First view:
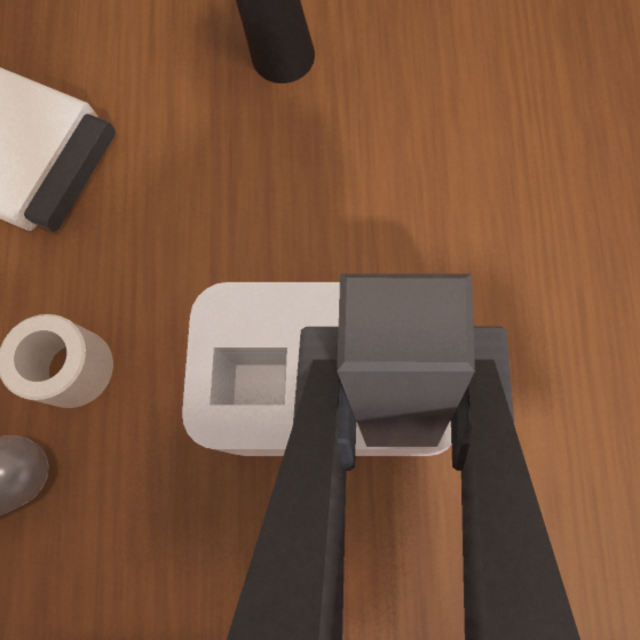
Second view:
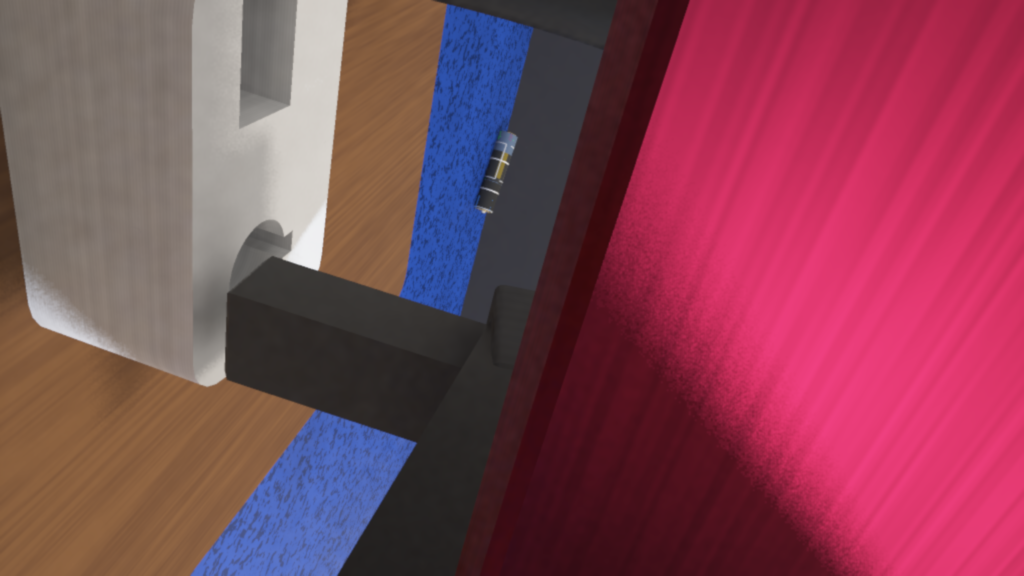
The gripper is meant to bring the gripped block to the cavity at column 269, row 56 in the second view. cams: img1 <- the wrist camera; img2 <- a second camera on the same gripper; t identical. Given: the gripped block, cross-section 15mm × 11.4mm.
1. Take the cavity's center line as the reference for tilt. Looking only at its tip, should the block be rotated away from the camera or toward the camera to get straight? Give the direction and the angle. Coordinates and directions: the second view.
Away from the camera, 2.5°
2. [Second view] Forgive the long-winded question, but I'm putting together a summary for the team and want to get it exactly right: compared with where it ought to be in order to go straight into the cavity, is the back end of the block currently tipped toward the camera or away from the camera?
Away
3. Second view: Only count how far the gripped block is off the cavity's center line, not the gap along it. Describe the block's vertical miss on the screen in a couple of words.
Too far down
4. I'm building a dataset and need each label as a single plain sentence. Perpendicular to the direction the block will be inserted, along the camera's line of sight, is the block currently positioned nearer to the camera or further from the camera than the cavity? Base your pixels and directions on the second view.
It is positioned further from the camera.
